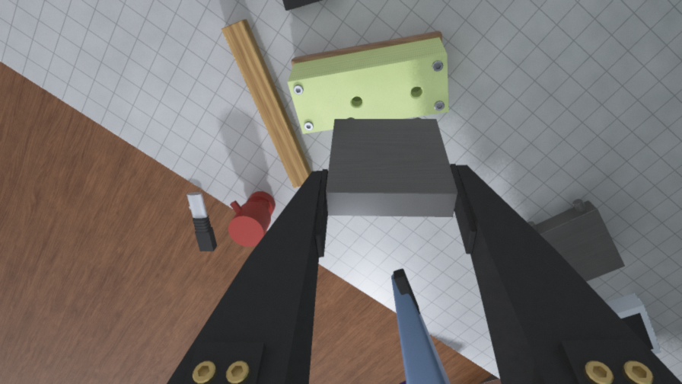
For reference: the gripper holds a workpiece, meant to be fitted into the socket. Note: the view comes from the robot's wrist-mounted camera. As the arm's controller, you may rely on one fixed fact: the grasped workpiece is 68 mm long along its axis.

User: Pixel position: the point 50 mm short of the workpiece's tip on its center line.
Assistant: [388, 177]
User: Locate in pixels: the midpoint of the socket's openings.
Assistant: [386, 97]
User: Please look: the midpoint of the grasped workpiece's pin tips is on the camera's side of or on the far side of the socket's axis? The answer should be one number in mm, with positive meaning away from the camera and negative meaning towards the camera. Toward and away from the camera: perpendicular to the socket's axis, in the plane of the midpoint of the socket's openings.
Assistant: 1
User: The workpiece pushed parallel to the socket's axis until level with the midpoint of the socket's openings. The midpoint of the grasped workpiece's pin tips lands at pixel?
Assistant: [381, 98]
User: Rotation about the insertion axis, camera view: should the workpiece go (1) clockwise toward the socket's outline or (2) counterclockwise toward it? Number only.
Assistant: 2
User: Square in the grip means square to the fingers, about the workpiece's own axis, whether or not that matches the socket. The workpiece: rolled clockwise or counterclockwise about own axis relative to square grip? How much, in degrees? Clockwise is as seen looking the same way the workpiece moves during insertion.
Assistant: clockwise, 3.2°
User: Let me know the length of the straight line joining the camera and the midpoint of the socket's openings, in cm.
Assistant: 24.2 cm
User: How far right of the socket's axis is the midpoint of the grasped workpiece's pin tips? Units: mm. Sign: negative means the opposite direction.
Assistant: -3
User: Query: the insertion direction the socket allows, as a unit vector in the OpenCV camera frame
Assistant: [0.05, -0.64, 0.77]
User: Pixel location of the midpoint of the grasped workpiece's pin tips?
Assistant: [383, 122]
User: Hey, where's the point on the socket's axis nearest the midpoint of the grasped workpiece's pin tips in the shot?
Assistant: [388, 120]
